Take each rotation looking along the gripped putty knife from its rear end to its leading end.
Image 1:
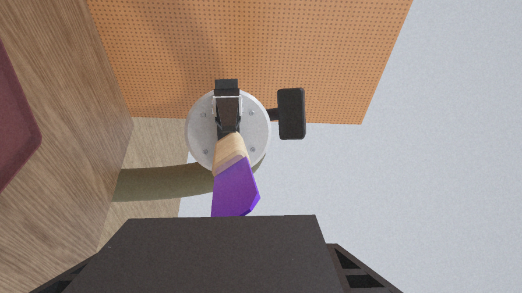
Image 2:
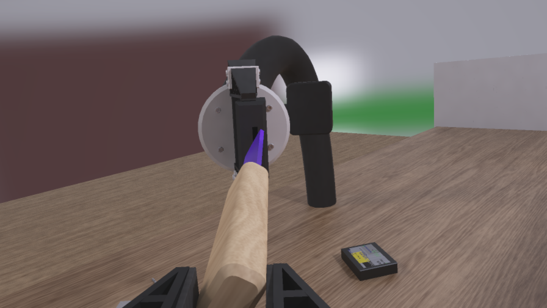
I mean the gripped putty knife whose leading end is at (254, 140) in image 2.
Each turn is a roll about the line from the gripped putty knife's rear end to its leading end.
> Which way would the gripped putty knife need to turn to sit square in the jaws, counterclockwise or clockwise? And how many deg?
Counterclockwise, 31.2°
